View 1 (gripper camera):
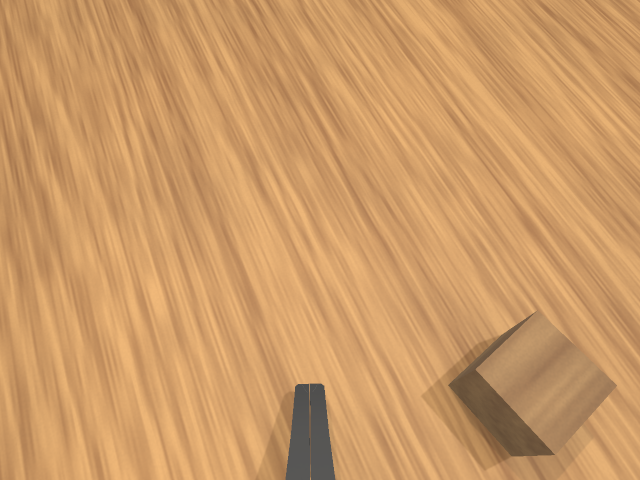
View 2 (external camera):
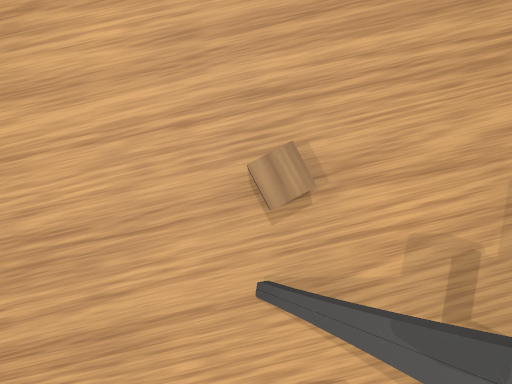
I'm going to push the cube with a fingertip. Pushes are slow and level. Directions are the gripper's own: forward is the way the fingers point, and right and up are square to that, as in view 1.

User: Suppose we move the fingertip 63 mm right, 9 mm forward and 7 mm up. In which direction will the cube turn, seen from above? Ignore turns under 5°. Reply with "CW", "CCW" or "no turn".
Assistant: CW
